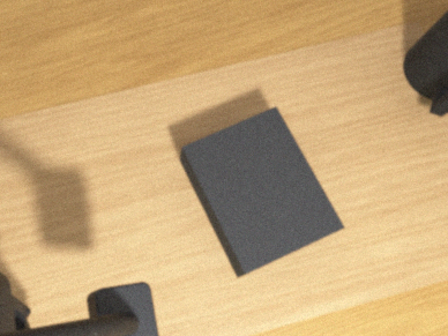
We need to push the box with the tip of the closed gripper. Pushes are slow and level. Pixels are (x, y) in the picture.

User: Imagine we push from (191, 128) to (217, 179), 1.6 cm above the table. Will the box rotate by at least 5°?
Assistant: Yes.
